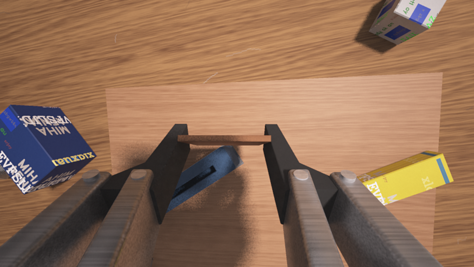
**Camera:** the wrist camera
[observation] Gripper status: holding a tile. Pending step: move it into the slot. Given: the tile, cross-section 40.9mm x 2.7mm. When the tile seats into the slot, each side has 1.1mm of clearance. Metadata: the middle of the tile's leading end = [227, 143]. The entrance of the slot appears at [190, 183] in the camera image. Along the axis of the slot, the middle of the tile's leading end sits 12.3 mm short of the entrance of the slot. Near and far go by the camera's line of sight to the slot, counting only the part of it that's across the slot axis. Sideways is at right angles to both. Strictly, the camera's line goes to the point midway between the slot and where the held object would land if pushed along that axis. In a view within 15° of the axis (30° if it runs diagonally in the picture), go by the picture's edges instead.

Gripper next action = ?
Swing the tile's back end 11° further from the camera, pivoting on its leading end. Turn it 33° anticlockwise, as seen from its back end. Shift the tile 11.6 mm toward the bottom of the picture and 41.8 mm further from the camera. Then push it straight in.
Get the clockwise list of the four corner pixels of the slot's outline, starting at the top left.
[166, 195], [212, 165], [216, 171], [170, 200]
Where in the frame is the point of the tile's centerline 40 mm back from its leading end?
[224, 138]
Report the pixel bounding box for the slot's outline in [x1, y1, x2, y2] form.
[166, 165, 216, 200]
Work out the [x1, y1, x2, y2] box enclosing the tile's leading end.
[196, 141, 258, 145]
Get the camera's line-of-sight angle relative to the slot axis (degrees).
26°
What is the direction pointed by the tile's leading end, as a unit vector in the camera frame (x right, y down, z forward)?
[-0.01, 0.10, 0.99]
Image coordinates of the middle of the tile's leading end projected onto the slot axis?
[184, 188]
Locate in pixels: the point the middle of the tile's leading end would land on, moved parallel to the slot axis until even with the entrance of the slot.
[231, 142]
